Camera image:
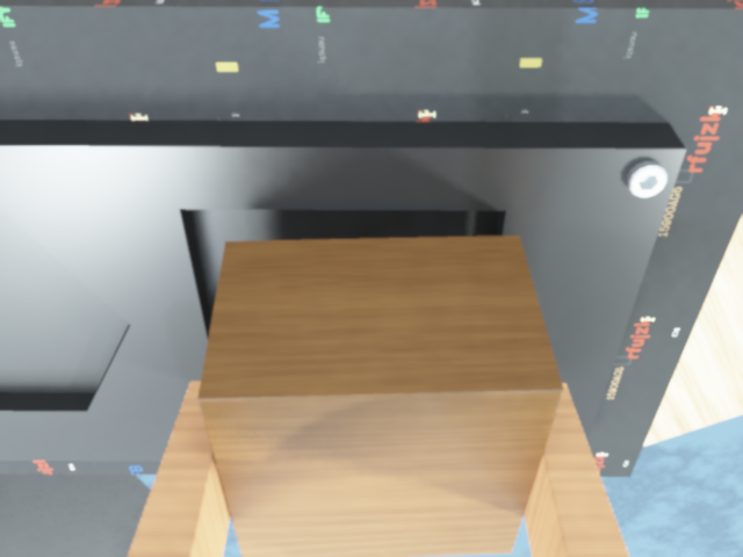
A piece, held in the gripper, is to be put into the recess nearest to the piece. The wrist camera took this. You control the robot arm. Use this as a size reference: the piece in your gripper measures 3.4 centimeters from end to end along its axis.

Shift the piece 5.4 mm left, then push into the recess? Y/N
No. Swing the piece's tail end 2° left and 3° towards the camera, pivoting on its leading end. Then make that move, and slide it straight in.
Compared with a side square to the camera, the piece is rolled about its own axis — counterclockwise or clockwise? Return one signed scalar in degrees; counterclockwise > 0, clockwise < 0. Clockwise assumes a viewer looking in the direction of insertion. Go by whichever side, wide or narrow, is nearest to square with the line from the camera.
-2
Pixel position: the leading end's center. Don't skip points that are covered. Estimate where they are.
[372, 334]
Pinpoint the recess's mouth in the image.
[346, 326]
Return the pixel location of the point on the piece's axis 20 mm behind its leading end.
[376, 417]
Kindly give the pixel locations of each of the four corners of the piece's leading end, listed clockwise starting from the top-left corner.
[225, 240], [519, 234], [485, 407], [257, 413]
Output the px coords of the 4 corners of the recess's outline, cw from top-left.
[179, 209], [506, 210], [474, 415], [223, 414]
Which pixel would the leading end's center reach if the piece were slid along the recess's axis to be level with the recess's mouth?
[372, 321]
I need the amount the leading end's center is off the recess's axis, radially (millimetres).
5.6
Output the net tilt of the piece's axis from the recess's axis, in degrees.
4
